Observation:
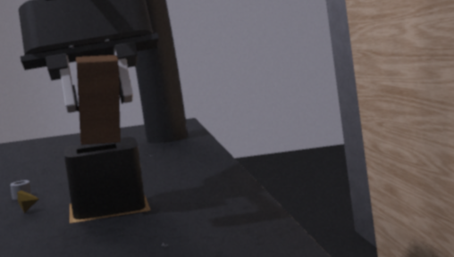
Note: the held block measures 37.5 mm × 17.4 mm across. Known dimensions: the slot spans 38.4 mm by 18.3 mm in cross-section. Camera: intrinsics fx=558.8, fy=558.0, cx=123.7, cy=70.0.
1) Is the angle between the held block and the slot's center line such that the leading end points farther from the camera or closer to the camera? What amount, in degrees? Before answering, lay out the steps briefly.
If it were straight, the held block would be seen about 75° from end-on
It's seen about 65° from end-on
Its back end leans 75 - 65 = 10° closer to the camera, so its leading end points farther from the camera
Answer: Farther, 10 degrees
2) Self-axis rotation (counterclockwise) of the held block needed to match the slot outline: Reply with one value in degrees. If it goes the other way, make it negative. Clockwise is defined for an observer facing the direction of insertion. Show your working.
Across its leading end, its midline runs from (81, 141) to (119, 138)
Matched to the slot, that would run from (81, 141) to (119, 138)
So it's rolled about 0°
Answer: 0
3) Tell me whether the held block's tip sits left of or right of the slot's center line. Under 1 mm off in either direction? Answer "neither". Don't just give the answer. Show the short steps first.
Leading end at (100, 140), slot at (96, 148)
Gap along the axis ≈ 7.8 mm
Pushed straight in, it lands at (101, 148)
Its miss has a component of 4.7 px right
Scale that way ≈ 1.05 px/mm
Offset = 4.7 / 1.05 = 4.5 mm
Answer: Right
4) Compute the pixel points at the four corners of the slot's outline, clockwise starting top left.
(76, 149), (115, 143), (117, 148), (76, 154)
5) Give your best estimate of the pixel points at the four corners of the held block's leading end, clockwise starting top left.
(81, 138), (118, 135), (119, 142), (81, 145)
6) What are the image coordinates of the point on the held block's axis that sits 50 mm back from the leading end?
(98, 90)
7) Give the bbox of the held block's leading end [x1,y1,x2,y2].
[81, 135, 119, 145]
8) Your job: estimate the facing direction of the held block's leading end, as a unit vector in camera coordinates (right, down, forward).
[0.02, 0.95, 0.30]
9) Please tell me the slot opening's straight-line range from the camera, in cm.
53.9 cm
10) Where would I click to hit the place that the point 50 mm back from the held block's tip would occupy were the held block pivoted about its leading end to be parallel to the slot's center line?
(93, 88)
